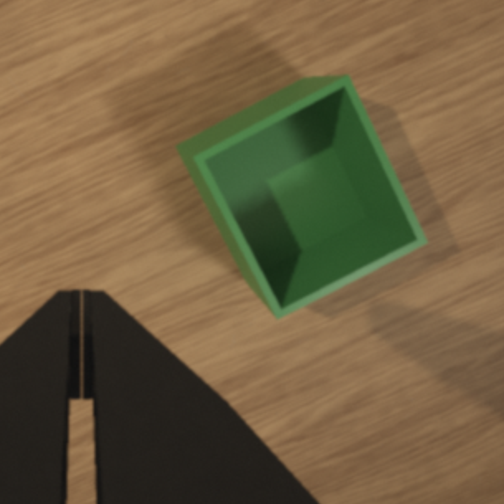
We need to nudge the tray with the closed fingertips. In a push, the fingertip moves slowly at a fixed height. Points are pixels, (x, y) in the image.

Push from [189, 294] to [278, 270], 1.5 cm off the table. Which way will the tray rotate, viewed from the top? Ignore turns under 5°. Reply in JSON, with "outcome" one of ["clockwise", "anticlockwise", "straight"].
{"outcome": "anticlockwise"}
